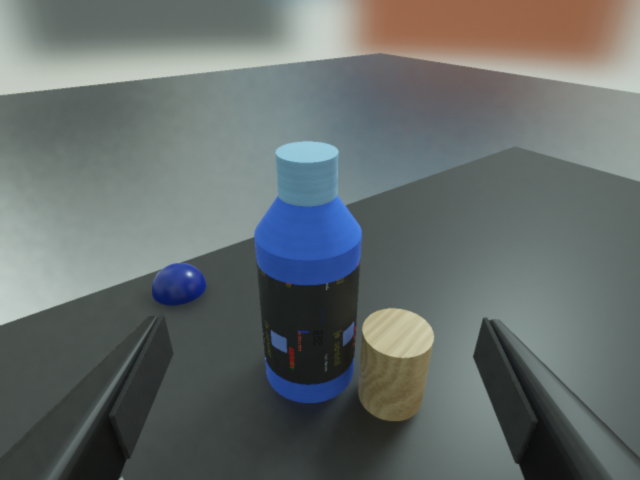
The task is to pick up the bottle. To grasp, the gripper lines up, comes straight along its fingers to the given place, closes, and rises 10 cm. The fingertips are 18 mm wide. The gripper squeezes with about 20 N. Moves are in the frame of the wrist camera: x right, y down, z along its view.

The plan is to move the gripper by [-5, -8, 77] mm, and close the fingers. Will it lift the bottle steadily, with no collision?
Yes
